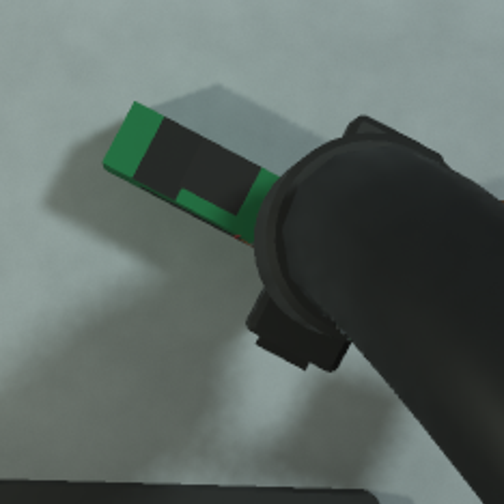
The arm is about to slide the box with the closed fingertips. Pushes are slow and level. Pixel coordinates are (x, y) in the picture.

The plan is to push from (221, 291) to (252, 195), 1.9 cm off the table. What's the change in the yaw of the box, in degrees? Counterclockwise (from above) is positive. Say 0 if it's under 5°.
37

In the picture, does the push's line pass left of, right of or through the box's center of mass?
Right of it

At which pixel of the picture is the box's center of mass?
(201, 179)

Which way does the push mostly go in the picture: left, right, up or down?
up
